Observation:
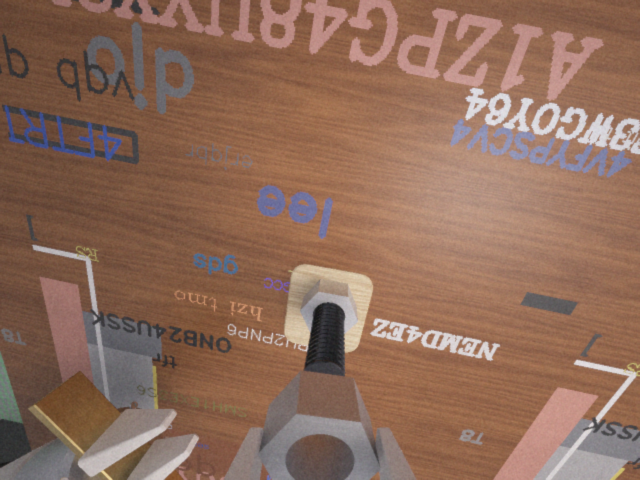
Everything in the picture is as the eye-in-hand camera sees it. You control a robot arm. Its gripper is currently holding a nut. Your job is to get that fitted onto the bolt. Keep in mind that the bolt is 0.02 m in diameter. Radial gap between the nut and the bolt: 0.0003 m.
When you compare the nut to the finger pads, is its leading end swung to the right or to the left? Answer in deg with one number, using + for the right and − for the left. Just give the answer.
0
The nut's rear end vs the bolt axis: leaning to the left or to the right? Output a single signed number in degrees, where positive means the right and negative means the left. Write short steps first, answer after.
Leading end at [319, 410]
10 mm back along its center line: [319, 438]
If it were straight, that would be at [317, 440]
The difference has a component of 2.4 px to the right
At about 3.09 px/mm, that's 2.4 / 3.09 = 0.8 mm
Its rear end leans asin(0.8 / 10) = 5° that way, so its leading end points to the left
Answer: +5
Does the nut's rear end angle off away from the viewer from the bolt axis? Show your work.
If it were straight, the nut would be seen about 54° from end-on
It's seen about 47° from end-on
Its rear end leans 54 - 47 = 7° toward the viewer, so its leading end points away from the viewer
Answer: no
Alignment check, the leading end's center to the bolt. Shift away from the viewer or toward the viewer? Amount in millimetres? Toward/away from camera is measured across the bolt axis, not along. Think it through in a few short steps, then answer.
Leading end at [319, 410], bolt at [323, 378]
Gap along the axis ≈ 21.6 mm
Pushed straight on, it lands at [323, 363]
Its miss has a component of 14.6 px toward the viewer
Scale that way ≈ 1.71 px/mm
Offset = 14.6 / 1.71 = 8.5 mm
Answer: away, 8.5 mm
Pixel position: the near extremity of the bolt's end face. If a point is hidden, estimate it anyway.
[325, 362]
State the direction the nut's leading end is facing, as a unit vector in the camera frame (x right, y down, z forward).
[0.00, -0.22, 0.97]
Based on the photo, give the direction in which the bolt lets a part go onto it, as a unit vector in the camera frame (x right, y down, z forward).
[0.08, -0.33, 0.94]
